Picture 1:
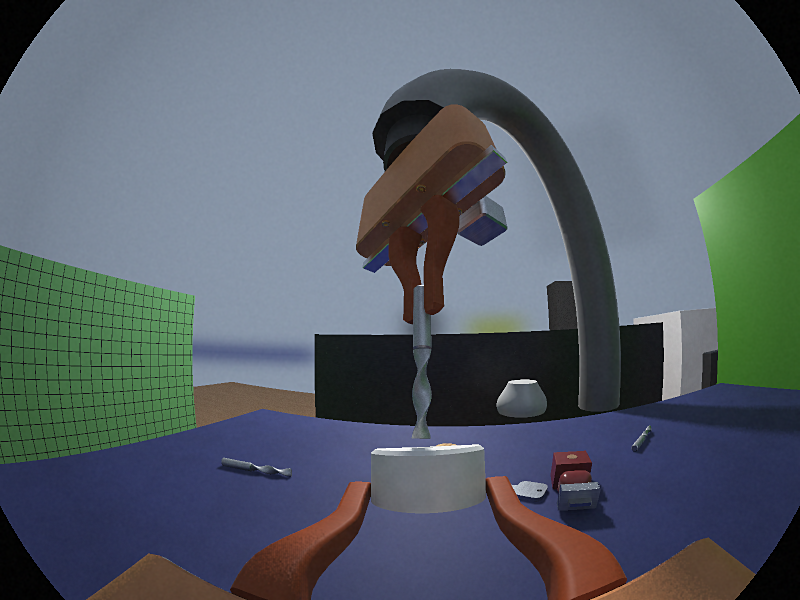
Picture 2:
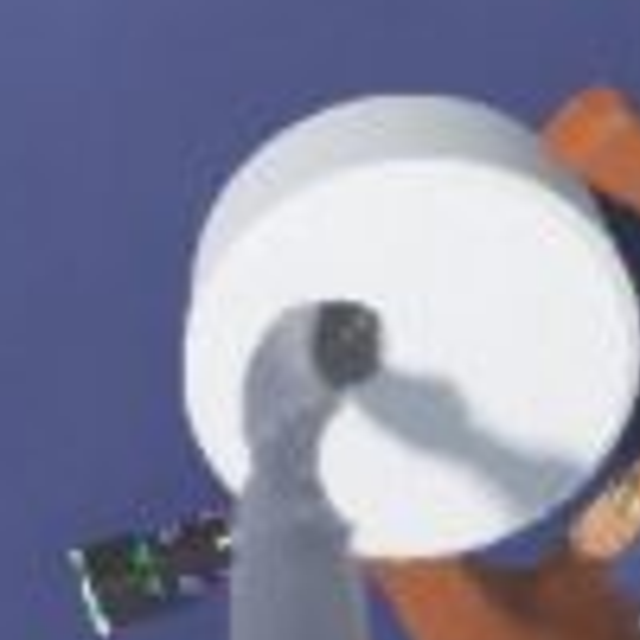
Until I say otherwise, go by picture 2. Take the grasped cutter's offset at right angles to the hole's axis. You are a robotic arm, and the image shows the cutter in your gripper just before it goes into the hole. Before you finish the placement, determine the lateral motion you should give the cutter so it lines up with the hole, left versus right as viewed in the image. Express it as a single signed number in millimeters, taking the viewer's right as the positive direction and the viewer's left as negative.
+4.1 mm

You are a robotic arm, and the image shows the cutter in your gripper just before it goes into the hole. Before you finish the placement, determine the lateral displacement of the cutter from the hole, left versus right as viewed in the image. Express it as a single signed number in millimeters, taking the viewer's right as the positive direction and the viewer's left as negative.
-4.1 mm

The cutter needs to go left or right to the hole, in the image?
Right

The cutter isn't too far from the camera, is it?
No, it isn't.

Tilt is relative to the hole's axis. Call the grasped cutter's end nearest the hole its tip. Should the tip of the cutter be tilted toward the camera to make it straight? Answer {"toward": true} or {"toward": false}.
{"toward": true}

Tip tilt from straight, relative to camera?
2° away from the camera.

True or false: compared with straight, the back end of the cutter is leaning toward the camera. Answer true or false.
true
